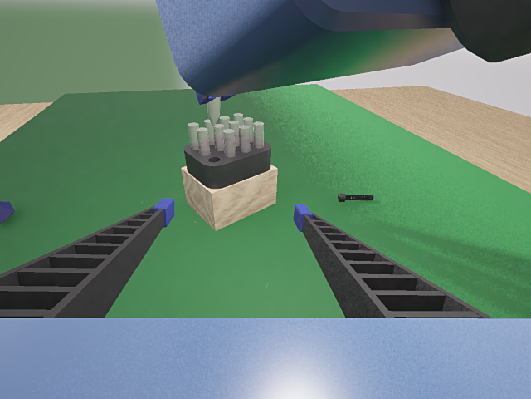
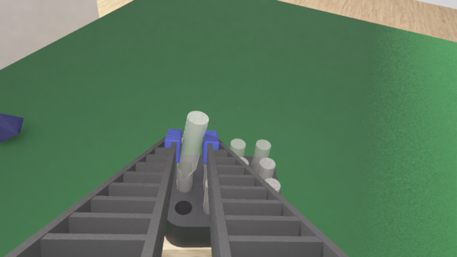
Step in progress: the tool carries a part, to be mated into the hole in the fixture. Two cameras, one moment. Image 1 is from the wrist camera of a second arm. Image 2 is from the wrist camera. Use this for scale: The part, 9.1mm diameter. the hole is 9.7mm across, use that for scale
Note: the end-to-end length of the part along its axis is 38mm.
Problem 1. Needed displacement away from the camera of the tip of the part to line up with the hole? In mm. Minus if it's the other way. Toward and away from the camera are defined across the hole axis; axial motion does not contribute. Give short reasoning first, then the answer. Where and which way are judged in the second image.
The second image: tip at (184, 177), hole at (183, 207)
The first image: tip at (213, 125), hole at (214, 159)
Let g be the gap along the axis, d the offset away from the second image's camera, and s the offset to the right in the second image
s ≈ -0.1 mm
In the second image it looks 14.5 mm out along the axis: 0.59 g + 0.81 d = 14.5
In the first image it looks 25.5 mm out along the axis: 0.9 g + 0.38 d + 0.21 s = 25.5
Solving: g = 30.0 mm, d = -4.0 mm
So: 4.0
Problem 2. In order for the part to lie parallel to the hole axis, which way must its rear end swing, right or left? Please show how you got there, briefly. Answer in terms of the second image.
Tip at (184, 177)
30 mm back along its center line: (194, 132)
If it were straight, that would be at (185, 131)
The difference has a component of 9.3 px right
At about 2.31 px/mm, that's 9.3 / 2.31 = 4.0 mm
Its rear end leans asin(4.0 / 30) = 8° that way, so its tip points left
So: left
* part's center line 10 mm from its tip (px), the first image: (213, 111)
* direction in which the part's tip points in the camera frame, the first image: [-0.12, 0.87, 0.48]
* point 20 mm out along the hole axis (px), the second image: (184, 184)
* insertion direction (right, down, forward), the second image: [-0.11, 0.76, 0.64]
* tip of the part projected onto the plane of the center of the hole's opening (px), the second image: (183, 213)
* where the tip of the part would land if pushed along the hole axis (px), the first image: (216, 161)
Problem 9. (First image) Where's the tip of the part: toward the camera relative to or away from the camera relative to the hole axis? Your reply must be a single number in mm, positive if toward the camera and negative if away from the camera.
3.3
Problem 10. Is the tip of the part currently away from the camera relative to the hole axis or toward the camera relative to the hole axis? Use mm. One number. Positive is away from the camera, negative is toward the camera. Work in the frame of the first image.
-3.3
